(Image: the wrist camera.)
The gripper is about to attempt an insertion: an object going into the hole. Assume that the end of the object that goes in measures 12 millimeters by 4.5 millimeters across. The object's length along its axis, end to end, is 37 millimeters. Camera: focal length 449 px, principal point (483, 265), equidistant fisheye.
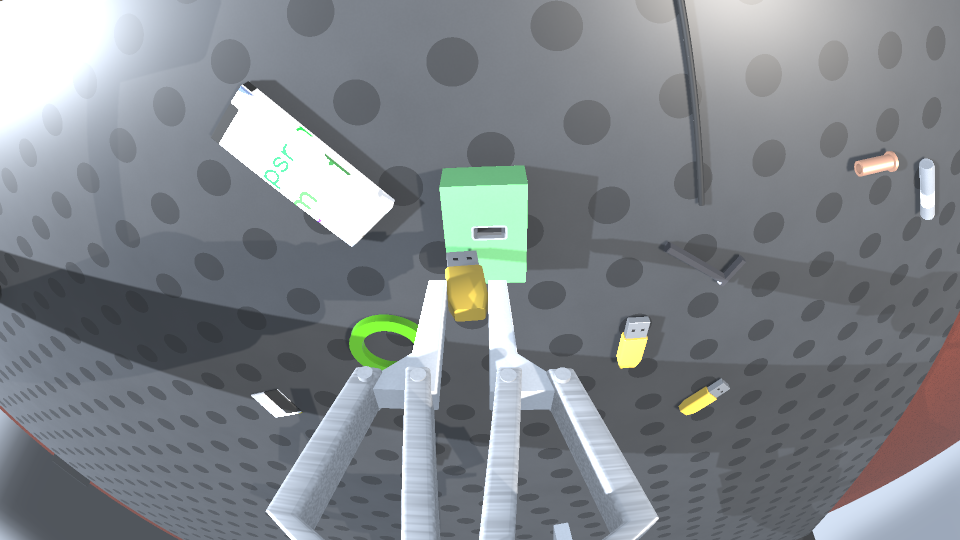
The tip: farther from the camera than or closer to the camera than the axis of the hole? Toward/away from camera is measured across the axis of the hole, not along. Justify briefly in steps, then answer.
Tip at (461, 255), hole at (489, 233)
Gap along the axis ≈ 3.8 mm
Pushed straight in, it lands at (461, 250)
Its miss has a component of 17.9 px farther from the camera
Scale that way ≈ 2.05 px/mm
Offset = 17.9 / 2.05 = 8.7 mm
So: Farther

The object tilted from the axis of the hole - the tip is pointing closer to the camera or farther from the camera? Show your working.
If it were straight, the object would be seen about 37° from end-on
It's seen about 33° from end-on
Its back end leans 37 - 33 = 4° closer to the camera, so its tip points farther from the camera
So: Farther

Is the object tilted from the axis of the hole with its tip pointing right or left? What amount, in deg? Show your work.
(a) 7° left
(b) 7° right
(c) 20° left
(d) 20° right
Tip at (461, 255)
30 mm back along its center line: (468, 302)
If it were straight, that would be at (458, 307)
The difference has a component of 10.1 px right
At about 2.89 px/mm, that's 10.1 / 2.89 = 3.5 mm
Its back end leans asin(3.5 / 30) = 7° that way, so its tip points left
So: a

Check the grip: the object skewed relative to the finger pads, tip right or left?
Left

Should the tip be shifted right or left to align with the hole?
Right
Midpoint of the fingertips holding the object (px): (467, 290)
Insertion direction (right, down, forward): [0.00, -0.61, 0.79]
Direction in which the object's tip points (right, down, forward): [-0.12, -0.55, 0.83]
